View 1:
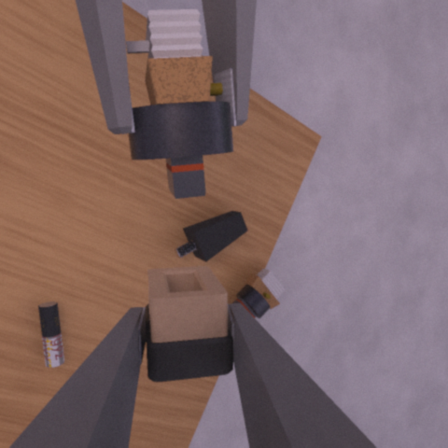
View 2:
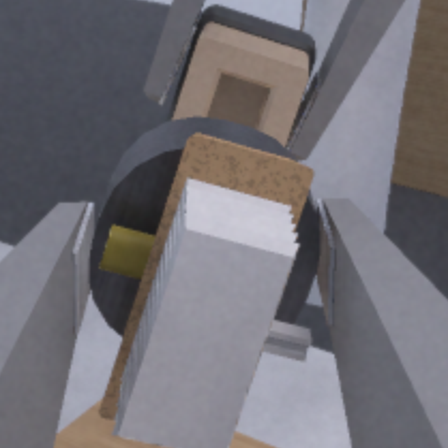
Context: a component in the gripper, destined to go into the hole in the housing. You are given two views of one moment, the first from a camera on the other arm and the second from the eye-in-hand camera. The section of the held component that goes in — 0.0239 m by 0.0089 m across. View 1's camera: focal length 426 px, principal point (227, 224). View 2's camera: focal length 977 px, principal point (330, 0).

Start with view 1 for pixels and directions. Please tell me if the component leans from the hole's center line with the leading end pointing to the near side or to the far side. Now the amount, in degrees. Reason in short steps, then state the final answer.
If it were straight, the component would be seen about 87° from end-on
It's seen about 83° from end-on
Its back end leans 87 - 83 = 4° to the near side, so its leading end points to the far side
So: Far side, 4 degrees
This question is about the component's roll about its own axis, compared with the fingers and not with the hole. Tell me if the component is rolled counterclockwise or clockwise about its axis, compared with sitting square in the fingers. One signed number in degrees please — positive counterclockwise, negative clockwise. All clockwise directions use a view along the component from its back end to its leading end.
-17
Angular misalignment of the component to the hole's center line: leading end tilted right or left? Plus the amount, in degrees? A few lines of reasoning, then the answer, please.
Leading end at (186, 193)
30 mm back along its center line: (176, 92)
If it were straight, that would be at (183, 93)
The difference has a component of 7.3 px left
At about 3.37 px/mm, that's 7.3 / 3.37 = 2.2 mm
Its back end leans asin(2.2 / 30) = 4° that way, so its leading end points right
So: Right, 4 degrees
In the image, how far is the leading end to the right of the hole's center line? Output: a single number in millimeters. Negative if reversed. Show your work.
Leading end at (186, 193), hole at (183, 280)
Gap along the axis ≈ 27.9 mm
Pushed straight in, it lands at (188, 280)
Its miss has a component of 4.9 px right
Scale that way ≈ 3.15 px/mm
Offset = 4.9 / 3.15 = 1.6 mm
So: 1.6
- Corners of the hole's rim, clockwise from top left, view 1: (165, 271), (193, 270), (204, 289), (170, 291)
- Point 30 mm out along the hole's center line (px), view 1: (180, 186)
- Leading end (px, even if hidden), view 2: (206, 190)
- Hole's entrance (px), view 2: (226, 141)
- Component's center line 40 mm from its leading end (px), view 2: (205, 308)
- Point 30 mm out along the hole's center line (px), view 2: (211, 205)
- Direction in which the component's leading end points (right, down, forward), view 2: [-0.12, -0.17, 0.98]
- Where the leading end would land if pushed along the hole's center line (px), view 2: (221, 133)
